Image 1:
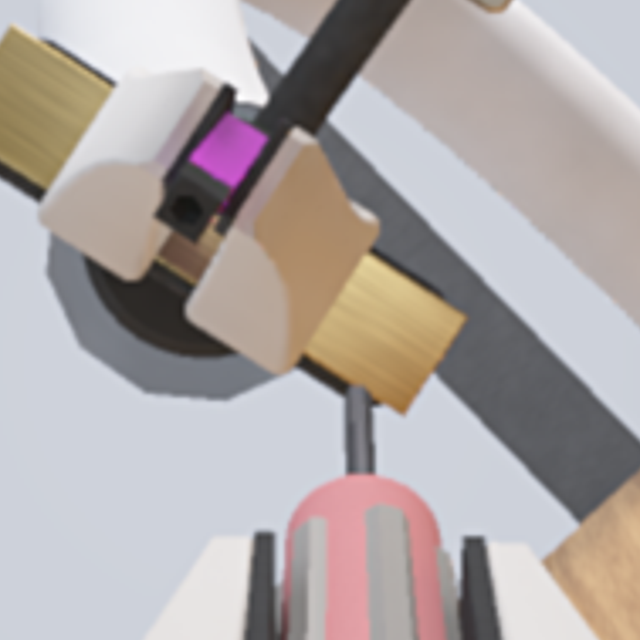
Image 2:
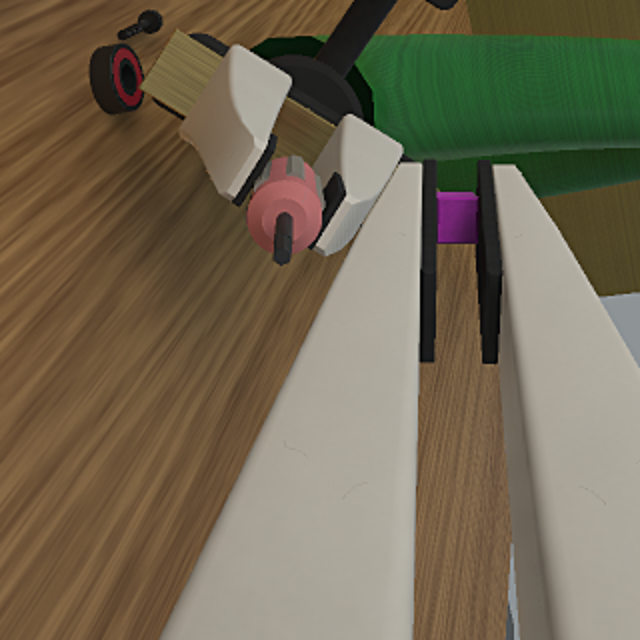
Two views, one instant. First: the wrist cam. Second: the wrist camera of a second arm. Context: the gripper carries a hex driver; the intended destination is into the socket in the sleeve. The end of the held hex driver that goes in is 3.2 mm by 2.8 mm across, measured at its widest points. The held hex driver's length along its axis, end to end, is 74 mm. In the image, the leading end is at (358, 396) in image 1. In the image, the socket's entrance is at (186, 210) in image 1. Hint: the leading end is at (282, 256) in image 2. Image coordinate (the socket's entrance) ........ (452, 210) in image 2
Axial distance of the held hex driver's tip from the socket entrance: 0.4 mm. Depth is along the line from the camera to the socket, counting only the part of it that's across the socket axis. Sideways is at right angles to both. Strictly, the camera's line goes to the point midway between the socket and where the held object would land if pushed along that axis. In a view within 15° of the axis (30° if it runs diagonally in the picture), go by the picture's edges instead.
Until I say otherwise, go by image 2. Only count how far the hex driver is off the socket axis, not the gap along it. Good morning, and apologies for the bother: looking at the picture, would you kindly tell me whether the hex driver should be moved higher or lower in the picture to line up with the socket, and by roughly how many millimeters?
Higher, by 7.3 mm

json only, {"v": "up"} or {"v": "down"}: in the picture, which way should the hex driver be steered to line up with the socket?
{"v": "up"}
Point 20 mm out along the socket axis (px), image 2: (450, 204)

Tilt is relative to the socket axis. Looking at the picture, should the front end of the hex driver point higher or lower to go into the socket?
higher

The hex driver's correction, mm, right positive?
27.4 mm

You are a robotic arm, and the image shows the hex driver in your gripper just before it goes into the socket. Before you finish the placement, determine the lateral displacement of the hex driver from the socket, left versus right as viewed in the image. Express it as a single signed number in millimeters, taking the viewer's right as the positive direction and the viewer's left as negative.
-27.4 mm
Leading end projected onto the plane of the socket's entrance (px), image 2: (281, 256)
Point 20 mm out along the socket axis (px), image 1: (135, 276)

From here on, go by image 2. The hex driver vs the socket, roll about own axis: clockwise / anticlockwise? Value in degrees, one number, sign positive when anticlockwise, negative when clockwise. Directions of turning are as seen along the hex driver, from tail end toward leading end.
8

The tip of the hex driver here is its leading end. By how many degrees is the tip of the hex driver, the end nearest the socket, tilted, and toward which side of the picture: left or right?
7° to the right
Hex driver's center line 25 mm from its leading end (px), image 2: (284, 226)
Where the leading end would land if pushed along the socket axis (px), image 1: (358, 394)

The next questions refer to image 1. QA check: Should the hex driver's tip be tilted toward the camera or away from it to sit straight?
The tip should be tilted 6° toward the camera.

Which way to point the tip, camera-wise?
Toward the camera.
